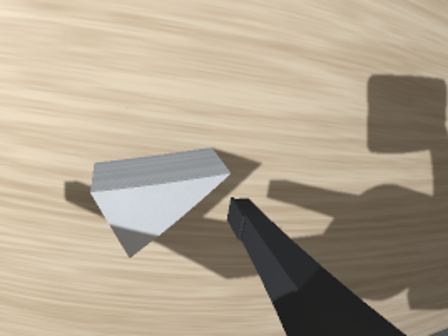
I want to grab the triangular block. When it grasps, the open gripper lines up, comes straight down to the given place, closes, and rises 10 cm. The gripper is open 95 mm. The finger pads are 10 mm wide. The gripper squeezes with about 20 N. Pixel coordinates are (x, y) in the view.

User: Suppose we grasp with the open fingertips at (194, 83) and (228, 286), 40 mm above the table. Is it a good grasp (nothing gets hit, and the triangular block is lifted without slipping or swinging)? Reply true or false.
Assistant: false
